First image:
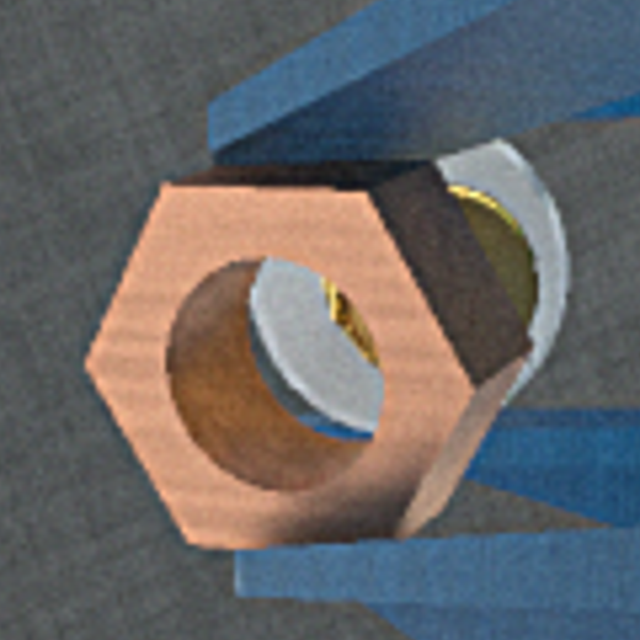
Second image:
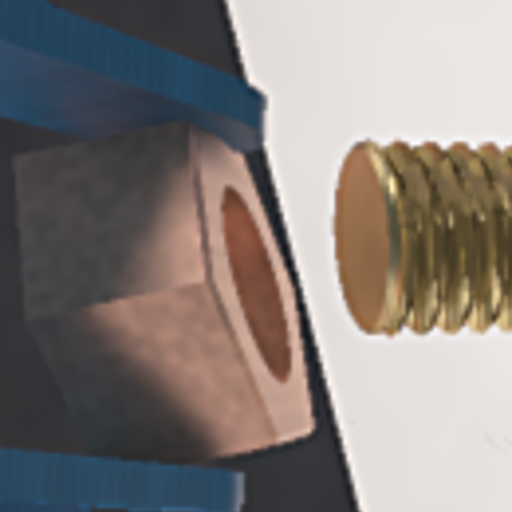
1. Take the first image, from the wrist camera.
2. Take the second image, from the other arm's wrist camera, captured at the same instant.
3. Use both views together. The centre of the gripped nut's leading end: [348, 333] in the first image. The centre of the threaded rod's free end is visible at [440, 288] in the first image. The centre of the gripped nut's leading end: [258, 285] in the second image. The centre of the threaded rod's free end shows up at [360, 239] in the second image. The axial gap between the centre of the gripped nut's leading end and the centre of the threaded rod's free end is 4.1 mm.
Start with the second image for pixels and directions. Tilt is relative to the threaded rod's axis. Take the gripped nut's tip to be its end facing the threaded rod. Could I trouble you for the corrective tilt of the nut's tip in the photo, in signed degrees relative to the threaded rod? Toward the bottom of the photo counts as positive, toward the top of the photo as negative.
+12°
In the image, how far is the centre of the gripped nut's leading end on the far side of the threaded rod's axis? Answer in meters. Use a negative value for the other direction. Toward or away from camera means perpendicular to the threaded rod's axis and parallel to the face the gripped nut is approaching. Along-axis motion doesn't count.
0.0045
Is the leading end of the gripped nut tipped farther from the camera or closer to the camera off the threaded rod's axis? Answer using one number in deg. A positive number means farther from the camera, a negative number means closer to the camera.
-25
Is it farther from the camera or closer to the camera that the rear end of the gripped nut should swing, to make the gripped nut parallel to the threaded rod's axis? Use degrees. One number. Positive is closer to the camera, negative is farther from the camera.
25
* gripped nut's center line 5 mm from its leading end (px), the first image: [305, 358]
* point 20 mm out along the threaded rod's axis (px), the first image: [491, 308]
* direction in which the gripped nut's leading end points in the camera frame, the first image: [0.38, -0.39, 0.84]
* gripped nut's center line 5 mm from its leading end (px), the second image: [160, 307]
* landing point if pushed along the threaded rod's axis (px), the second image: [336, 284]
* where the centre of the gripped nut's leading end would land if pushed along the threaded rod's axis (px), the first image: [343, 328]
